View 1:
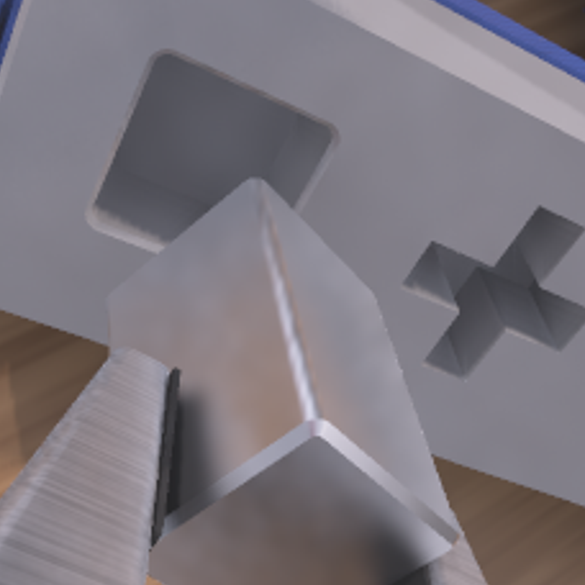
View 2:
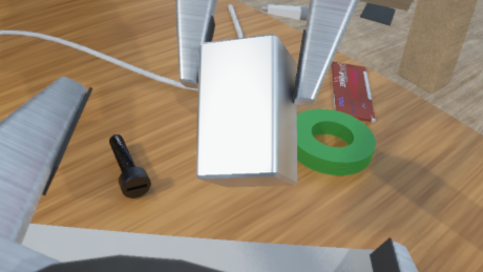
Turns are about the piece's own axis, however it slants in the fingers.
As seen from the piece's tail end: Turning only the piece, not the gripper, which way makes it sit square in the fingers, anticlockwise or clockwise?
Anticlockwise

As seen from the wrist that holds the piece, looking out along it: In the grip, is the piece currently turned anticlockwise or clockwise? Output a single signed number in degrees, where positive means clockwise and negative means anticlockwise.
18

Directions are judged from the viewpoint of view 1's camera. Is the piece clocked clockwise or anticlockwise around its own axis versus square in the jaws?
Clockwise

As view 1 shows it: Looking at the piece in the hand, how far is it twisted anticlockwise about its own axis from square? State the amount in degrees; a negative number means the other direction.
-18
